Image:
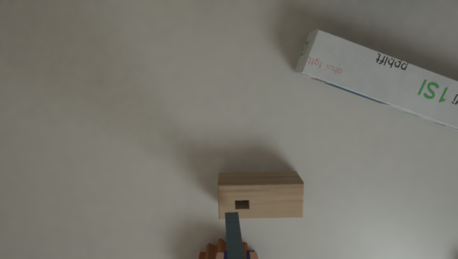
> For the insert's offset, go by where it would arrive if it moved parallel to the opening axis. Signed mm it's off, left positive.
7.1 mm

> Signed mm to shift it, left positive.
-7.1 mm

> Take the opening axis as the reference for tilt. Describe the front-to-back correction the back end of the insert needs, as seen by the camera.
Leaning toward the camera

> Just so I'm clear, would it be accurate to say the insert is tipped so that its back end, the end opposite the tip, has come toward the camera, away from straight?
No

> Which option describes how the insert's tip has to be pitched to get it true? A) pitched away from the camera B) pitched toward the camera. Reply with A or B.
A

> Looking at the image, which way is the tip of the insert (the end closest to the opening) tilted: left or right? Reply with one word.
left

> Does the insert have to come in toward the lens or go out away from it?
in

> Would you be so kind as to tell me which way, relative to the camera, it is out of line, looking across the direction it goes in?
Away from the camera
